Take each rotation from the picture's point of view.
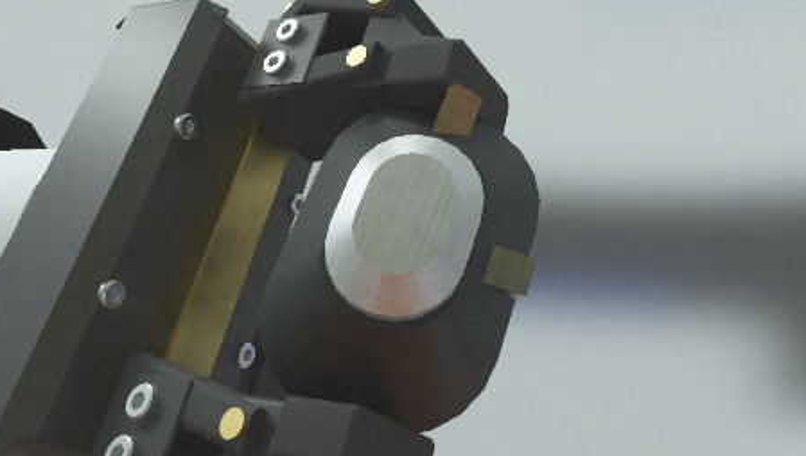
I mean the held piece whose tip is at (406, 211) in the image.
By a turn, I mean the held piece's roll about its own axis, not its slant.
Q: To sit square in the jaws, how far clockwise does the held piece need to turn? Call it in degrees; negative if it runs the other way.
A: -6
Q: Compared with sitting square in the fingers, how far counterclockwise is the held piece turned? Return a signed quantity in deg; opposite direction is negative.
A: -6
